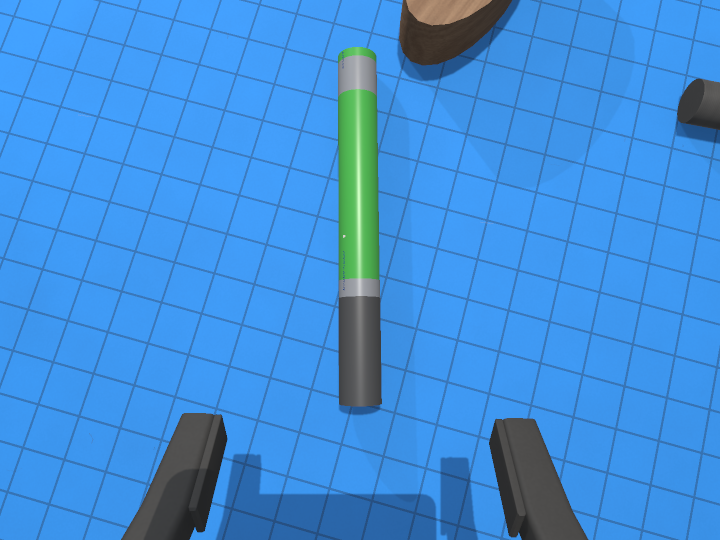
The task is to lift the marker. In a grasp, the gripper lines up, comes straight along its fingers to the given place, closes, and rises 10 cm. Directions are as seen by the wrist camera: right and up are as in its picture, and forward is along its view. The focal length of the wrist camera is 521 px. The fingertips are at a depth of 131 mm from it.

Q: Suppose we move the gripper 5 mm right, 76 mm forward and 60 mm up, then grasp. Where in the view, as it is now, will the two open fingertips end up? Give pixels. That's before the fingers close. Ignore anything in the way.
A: [286, 218] and [455, 221]

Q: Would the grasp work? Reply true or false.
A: true

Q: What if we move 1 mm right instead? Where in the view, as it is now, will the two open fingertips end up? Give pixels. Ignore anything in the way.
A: [230, 426] and [496, 430]

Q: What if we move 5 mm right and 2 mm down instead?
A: [244, 435] and [510, 440]

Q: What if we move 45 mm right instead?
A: [404, 426] and [670, 430]

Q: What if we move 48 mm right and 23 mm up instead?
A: [416, 334] and [682, 339]

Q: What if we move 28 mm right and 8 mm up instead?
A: [336, 392] and [602, 396]

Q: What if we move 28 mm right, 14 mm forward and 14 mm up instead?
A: [338, 361] and [579, 365]

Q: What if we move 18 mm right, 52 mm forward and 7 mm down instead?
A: [314, 400] and [505, 403]
